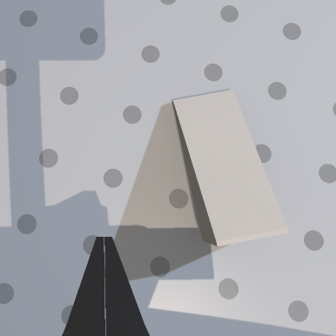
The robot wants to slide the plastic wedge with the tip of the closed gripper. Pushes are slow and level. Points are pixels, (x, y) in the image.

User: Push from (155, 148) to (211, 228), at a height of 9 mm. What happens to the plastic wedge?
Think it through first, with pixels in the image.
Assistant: In the image, it goes mostly down.
The center of mass is at (226, 181).
The push's line passes left of the center of mass.
Pushing down, left of the center of mass, turns it counterclockwise.
Answer: It slides, and turns counterclockwise by about 10° (seen from above).
